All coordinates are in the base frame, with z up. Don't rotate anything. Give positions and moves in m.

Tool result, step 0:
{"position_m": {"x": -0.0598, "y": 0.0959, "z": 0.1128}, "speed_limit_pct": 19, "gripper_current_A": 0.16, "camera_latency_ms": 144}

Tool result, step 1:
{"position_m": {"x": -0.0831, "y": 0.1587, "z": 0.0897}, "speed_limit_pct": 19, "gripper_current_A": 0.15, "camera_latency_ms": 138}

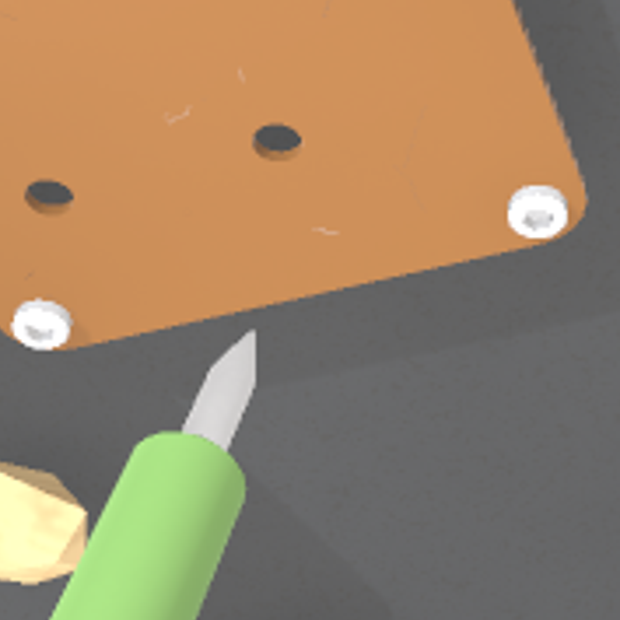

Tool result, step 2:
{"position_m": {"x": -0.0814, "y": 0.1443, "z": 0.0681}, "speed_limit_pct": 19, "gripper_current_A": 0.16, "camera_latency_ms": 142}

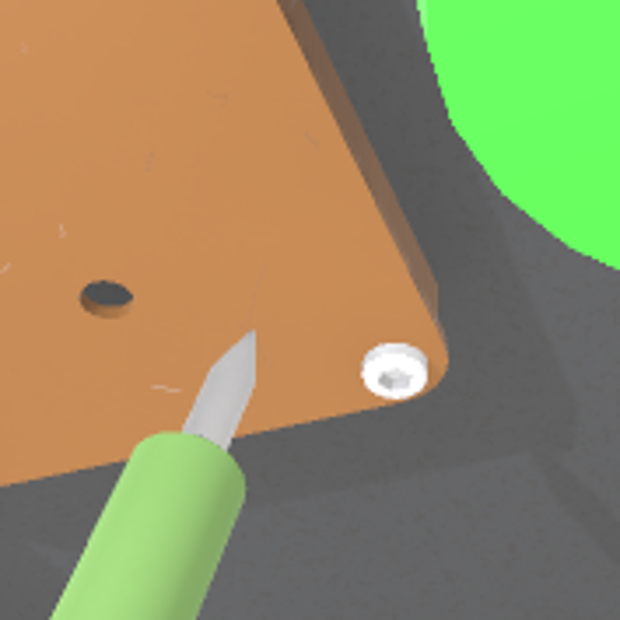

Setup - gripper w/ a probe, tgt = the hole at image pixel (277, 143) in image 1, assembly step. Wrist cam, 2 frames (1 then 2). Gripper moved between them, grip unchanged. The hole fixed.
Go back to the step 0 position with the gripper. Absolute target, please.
{"x": -0.0598, "y": 0.0959, "z": 0.1128}
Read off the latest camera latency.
142 ms
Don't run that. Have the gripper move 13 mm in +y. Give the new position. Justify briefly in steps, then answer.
Now at {"x": -0.0814, "y": 0.1443, "z": 0.0681}
Move by {"x": 0.0000, "y": 0.0130, "z": 0.0000}
x: -0.0814 + 0.0000 = -0.0814
y: 0.1443 + 0.0130 = 0.1573
z: 0.0681 + 0.0000 = 0.0681
Answer: {"x": -0.0814, "y": 0.1573, "z": 0.0681}
